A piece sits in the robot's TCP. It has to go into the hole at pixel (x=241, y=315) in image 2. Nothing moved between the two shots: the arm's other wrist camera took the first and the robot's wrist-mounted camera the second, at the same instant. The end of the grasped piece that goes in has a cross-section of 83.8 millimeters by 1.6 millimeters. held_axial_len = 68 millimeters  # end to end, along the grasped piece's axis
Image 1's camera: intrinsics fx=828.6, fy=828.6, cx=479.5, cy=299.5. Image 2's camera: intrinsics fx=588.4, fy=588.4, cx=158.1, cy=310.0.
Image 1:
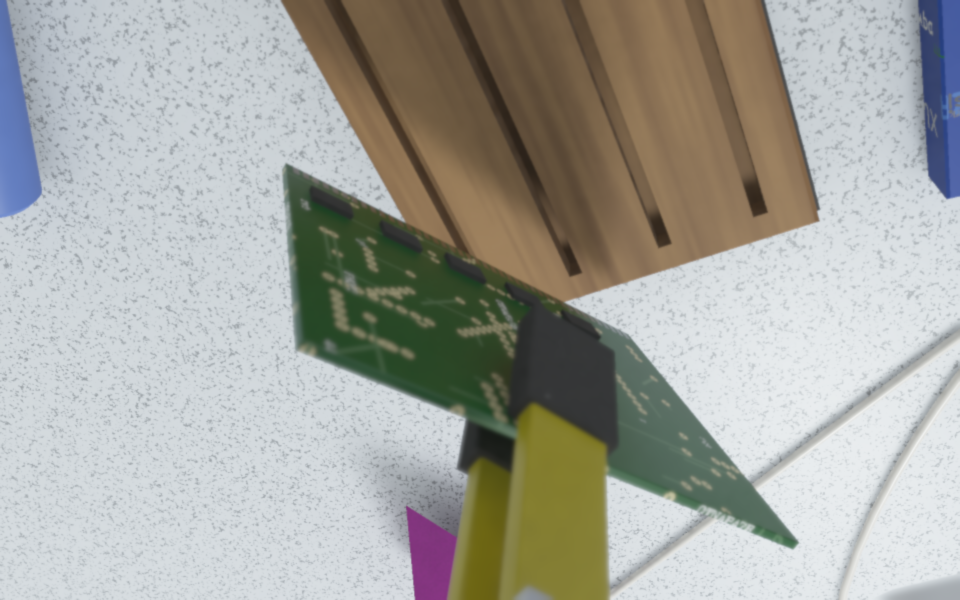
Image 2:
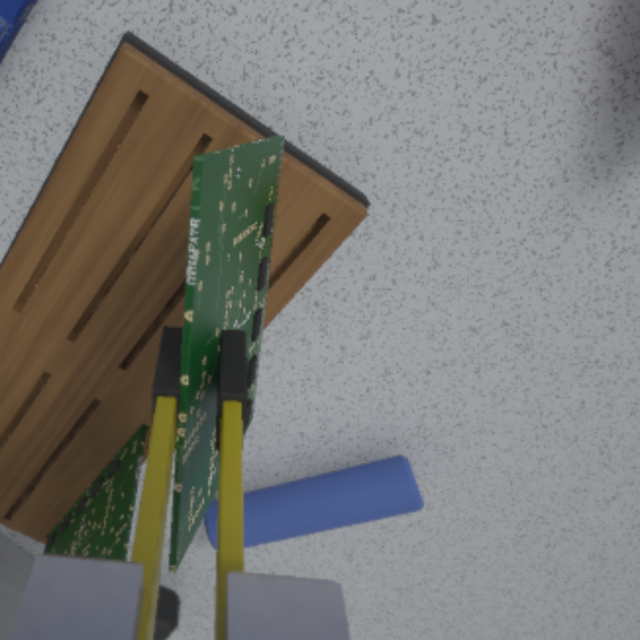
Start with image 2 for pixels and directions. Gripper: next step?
Swing the piece's back end 15° to the right and 14° further from the camera, pivoting on its leading end. Twist it 32° clockwise, as seen from its back end. Move the piece 8 mm to the left and 20 mm further from the camera. Then push it straight in.
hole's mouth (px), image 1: (411, 148)
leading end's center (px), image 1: (472, 259)
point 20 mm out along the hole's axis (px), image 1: (394, 191)
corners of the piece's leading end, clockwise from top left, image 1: (295, 167), (621, 330), (617, 336), (291, 174)
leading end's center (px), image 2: (264, 288)
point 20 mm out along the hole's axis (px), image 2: (242, 350)
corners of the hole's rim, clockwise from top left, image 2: (321, 213), (330, 219), (175, 397), (168, 393)
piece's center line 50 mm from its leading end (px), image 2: (212, 355)
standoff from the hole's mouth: 19 mm
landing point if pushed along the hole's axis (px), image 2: (261, 258)
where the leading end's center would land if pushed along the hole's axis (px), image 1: (481, 215)
